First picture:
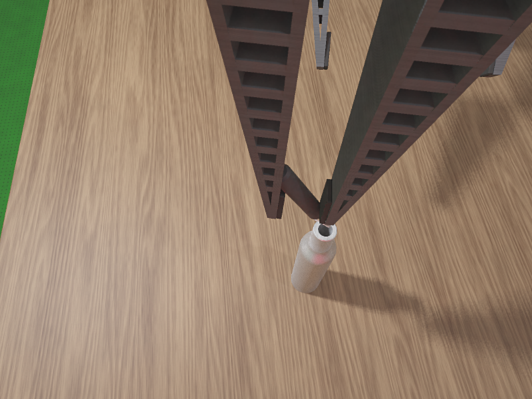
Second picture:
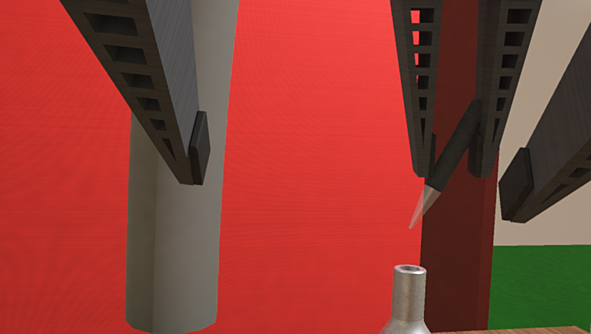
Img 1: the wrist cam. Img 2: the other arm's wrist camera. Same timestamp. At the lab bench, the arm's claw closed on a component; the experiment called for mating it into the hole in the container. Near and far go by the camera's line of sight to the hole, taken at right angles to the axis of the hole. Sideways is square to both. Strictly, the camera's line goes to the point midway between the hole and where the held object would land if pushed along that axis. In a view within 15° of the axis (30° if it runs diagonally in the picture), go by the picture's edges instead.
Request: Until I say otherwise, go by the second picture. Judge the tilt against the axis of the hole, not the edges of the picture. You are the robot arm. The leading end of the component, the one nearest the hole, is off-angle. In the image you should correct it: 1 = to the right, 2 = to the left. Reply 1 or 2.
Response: 1

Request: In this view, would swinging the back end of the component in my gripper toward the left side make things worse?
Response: No

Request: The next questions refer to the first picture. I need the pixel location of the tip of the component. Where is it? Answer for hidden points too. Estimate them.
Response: (329,226)

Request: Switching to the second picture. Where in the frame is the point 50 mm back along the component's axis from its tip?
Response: (474,114)

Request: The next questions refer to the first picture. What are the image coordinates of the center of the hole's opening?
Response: (325,229)

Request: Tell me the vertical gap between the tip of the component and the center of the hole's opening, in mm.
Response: 14 mm

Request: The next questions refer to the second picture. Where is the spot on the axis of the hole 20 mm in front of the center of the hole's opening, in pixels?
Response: (412,216)

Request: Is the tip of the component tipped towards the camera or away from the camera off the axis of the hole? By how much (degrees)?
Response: towards, 8.2°

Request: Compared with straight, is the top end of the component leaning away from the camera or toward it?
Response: Away

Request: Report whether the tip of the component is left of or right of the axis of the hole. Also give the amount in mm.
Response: left, 1 mm

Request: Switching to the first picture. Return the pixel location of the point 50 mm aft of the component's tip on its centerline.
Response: (286,178)

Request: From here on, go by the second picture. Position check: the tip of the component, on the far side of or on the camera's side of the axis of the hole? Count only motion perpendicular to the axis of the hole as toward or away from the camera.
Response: far side

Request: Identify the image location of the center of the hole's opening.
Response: (409,268)

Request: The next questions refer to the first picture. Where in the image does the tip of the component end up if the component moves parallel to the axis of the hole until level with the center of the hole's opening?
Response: (324,237)

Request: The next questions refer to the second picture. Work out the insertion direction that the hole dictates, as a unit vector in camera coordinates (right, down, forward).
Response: [-0.04, 1.00, 0.08]

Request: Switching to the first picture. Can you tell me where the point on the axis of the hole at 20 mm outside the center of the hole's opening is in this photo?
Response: (331,213)

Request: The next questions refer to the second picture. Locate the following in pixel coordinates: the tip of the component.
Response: (409,228)

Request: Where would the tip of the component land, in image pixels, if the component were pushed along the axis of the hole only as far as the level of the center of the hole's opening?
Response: (407,265)

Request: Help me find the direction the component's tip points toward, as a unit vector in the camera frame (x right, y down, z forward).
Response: [-0.49, 0.87, 0.03]
